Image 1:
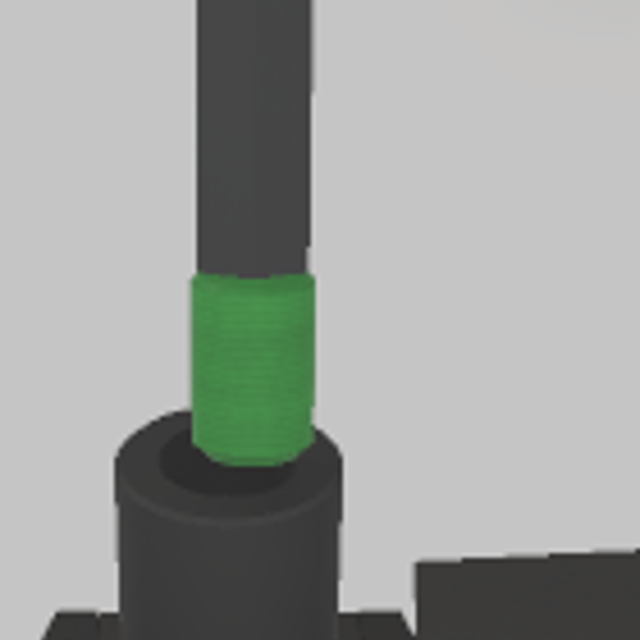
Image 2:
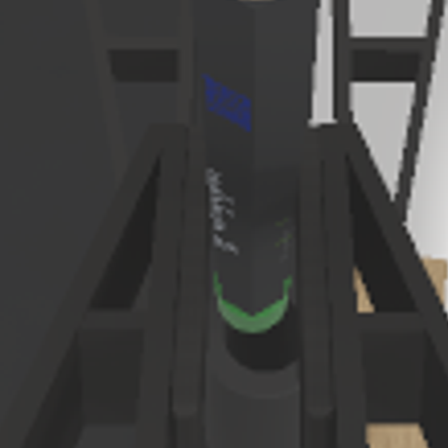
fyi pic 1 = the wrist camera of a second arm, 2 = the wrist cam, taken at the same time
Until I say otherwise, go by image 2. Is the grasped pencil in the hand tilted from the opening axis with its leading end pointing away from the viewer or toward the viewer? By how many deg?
Away, 12.4 degrees
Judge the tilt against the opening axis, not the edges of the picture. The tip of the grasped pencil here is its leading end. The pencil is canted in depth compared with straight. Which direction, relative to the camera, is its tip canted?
Away from the camera
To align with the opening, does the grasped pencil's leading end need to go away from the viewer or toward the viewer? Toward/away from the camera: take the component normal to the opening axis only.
Toward
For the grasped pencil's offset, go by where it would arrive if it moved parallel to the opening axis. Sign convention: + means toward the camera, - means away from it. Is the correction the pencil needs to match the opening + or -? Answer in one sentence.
The correction is +.
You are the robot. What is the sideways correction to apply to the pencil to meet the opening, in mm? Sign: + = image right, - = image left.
+1.6 mm
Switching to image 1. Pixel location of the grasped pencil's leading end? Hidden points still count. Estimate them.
(252, 451)
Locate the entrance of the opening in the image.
(228, 458)
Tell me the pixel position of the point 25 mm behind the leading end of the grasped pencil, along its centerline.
(253, 63)
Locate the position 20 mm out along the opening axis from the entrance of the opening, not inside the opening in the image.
(228, 183)
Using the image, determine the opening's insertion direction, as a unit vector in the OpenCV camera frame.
[0.00, 0.84, 0.55]
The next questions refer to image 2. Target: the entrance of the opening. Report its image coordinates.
(265, 332)
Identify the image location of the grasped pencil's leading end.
(252, 298)
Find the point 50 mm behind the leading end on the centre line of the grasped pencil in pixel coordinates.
(253, 206)
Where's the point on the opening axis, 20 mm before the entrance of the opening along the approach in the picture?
(266, 265)
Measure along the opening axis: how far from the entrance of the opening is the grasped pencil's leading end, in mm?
2.5 mm
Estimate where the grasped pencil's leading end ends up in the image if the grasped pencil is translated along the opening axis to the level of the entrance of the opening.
(252, 306)
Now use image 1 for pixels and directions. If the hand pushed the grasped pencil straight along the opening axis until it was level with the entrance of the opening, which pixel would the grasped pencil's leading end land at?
(252, 483)
